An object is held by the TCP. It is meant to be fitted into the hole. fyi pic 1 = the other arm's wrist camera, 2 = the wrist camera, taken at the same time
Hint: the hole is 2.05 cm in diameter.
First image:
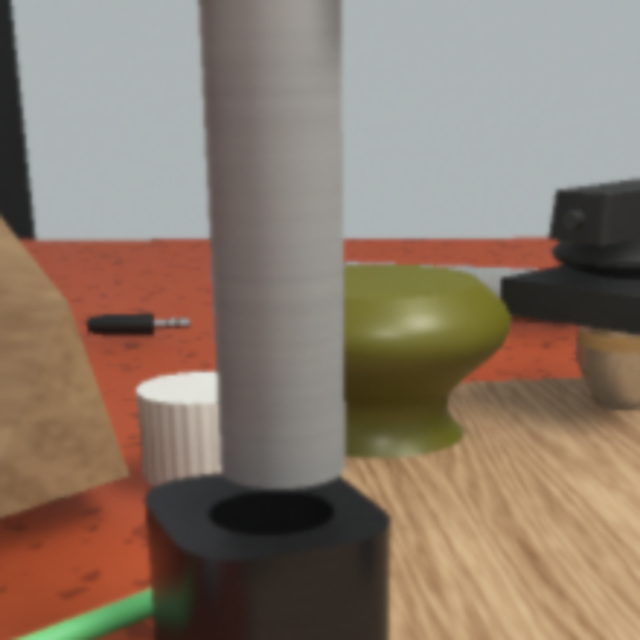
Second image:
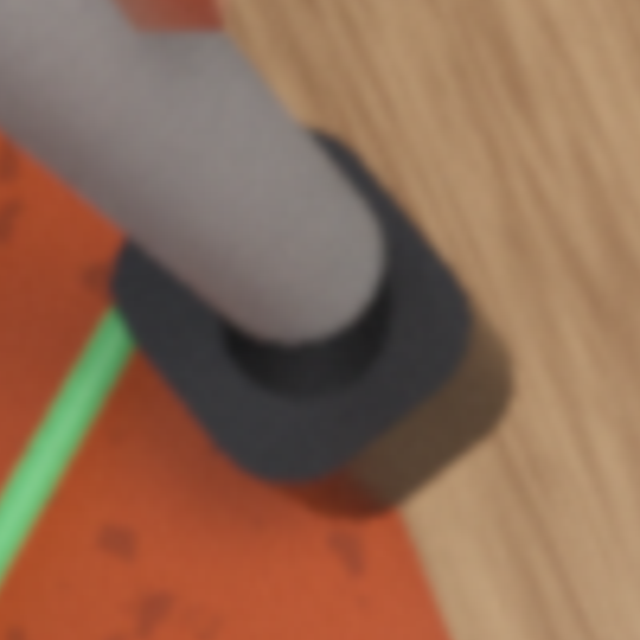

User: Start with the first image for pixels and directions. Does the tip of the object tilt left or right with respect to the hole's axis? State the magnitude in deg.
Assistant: 0 deg
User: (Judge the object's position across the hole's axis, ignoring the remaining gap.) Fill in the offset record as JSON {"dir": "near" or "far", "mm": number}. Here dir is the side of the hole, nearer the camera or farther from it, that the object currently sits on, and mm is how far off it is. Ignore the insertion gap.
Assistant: {"dir": "far", "mm": 5.0}
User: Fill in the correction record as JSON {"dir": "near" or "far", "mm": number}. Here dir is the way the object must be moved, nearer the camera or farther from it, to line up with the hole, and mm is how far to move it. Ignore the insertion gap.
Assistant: {"dir": "near", "mm": 5.0}
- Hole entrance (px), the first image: (271, 511)
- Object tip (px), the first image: (282, 467)
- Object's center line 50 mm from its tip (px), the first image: (273, 143)
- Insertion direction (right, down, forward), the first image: [0.02, 0.93, 0.38]
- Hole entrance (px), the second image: (305, 315)
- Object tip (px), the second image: (294, 256)
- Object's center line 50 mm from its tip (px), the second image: (125, 87)
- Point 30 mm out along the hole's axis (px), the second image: (219, 235)
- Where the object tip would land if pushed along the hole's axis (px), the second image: (308, 271)
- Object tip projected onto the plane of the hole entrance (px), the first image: (283, 500)
